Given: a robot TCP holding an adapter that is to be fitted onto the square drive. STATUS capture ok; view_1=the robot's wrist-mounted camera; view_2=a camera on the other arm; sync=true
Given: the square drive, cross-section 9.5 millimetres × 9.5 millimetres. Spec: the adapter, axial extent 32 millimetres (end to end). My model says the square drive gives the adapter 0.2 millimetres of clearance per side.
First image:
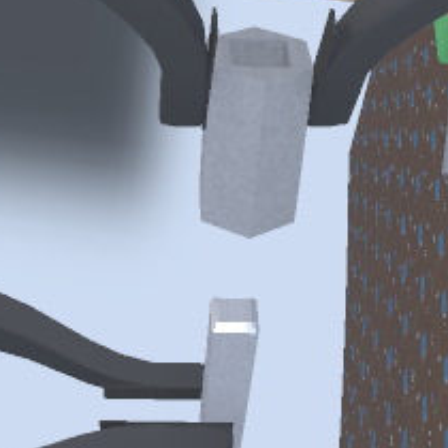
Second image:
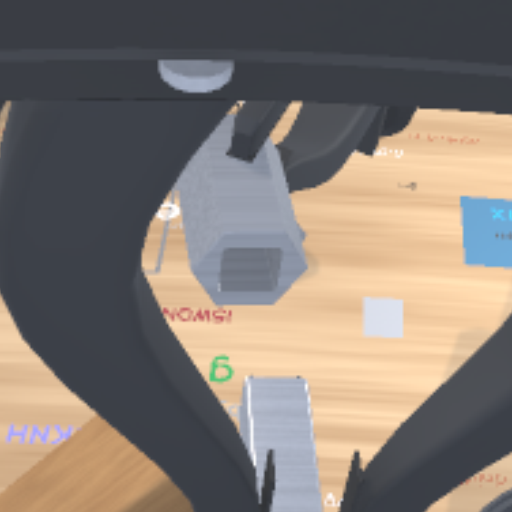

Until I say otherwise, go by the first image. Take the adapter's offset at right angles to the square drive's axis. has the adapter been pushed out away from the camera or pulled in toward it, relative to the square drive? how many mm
pushed out away from the camera, 1.7 mm

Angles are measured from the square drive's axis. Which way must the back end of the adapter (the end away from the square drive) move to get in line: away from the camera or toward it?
Toward it
